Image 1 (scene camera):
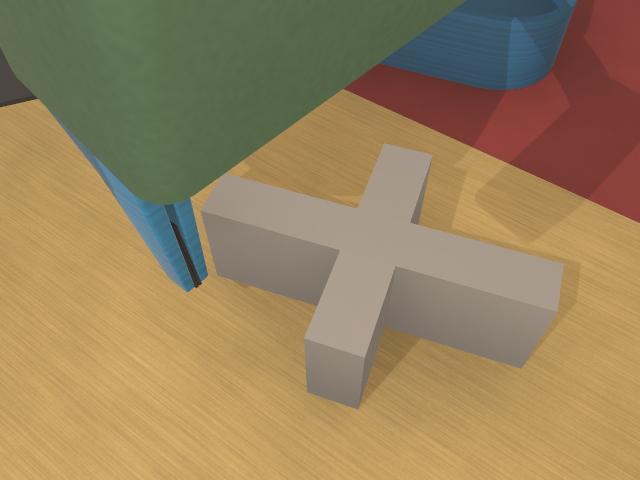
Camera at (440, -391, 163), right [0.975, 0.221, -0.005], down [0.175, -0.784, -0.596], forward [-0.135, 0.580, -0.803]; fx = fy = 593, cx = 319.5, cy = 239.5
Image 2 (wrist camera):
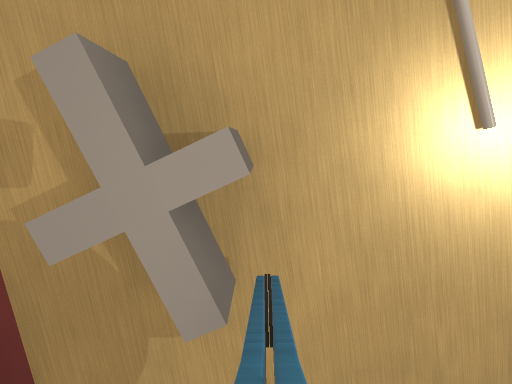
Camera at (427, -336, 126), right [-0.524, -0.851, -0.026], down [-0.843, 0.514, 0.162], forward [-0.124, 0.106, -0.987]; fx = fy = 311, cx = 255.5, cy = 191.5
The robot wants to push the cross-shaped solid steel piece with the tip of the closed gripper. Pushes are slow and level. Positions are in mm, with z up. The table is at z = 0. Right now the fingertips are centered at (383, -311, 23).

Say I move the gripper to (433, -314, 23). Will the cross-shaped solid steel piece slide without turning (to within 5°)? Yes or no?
No

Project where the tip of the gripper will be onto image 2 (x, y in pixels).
(200, 160)

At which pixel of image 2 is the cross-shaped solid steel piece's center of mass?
(153, 190)
